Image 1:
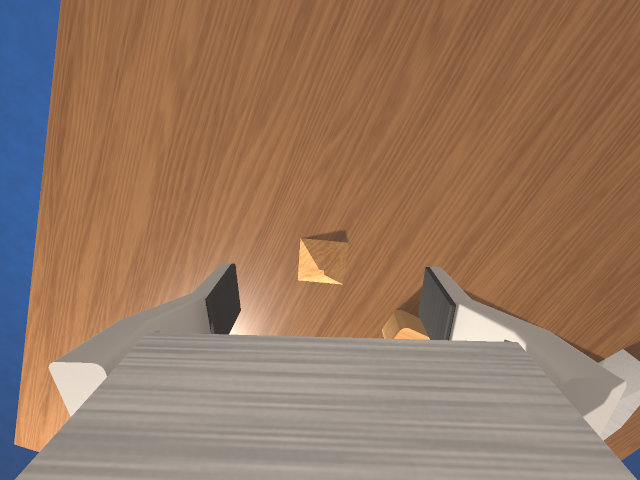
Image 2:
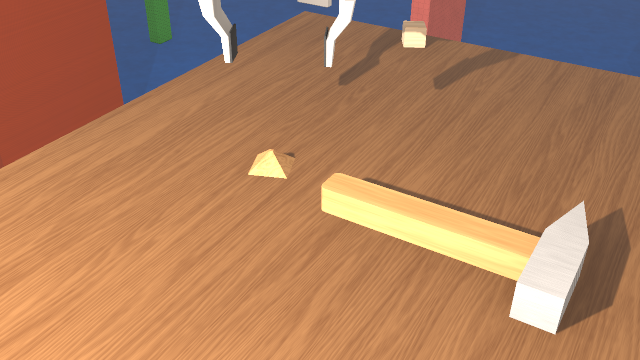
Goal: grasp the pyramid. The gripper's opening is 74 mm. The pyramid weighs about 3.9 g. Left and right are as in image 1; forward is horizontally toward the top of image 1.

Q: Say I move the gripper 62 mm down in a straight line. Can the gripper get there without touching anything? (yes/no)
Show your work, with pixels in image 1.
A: Path of the gripper's tip: [329, 289] to [329, 235]
Height above the table: 85 mm to 23 mm
Nothing is in the way.
Answer: yes
